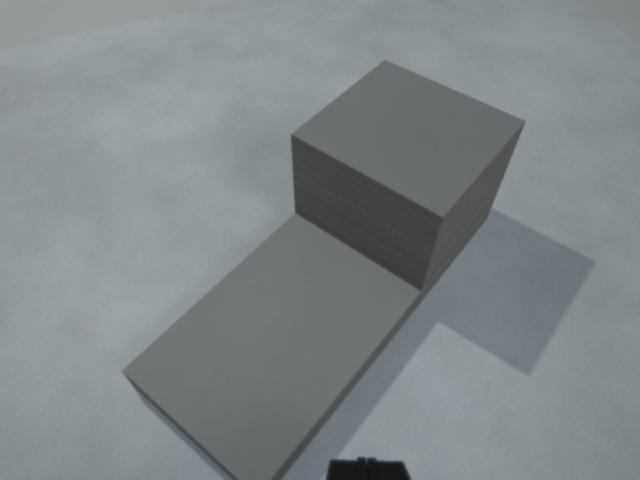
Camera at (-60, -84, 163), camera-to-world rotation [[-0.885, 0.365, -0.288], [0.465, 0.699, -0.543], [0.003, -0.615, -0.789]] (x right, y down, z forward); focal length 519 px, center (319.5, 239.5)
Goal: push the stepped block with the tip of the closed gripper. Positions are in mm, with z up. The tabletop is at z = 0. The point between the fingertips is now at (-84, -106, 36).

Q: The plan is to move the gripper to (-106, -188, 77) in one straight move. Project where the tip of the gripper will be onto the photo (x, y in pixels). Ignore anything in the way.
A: (291, 102)

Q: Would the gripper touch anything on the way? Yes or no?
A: No
